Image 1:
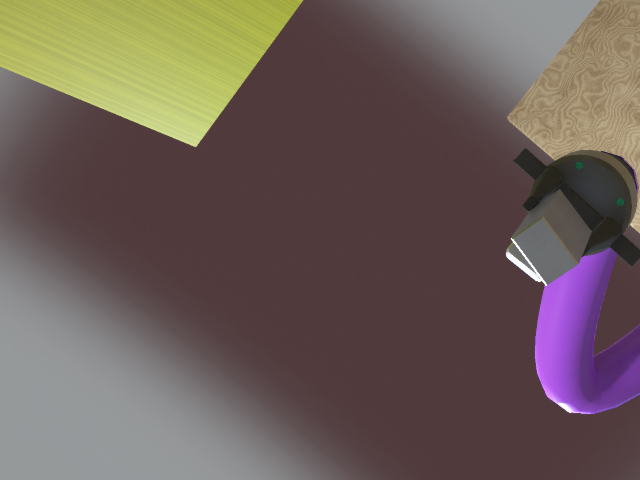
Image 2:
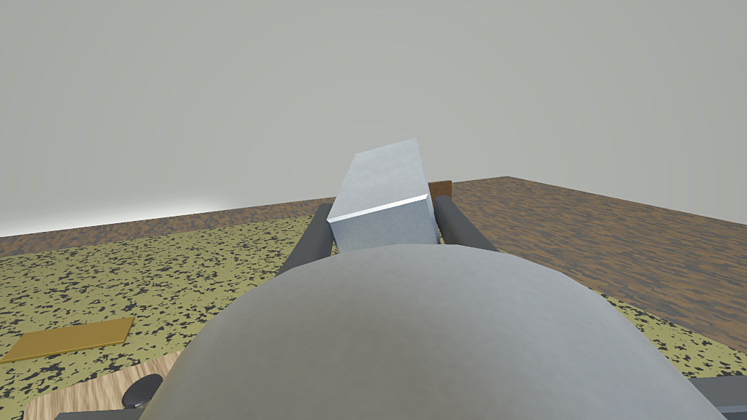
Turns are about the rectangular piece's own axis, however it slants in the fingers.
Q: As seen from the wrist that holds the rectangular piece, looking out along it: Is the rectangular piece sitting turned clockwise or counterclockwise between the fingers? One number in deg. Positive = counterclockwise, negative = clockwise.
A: 12
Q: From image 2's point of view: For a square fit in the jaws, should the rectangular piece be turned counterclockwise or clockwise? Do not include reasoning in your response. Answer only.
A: Clockwise
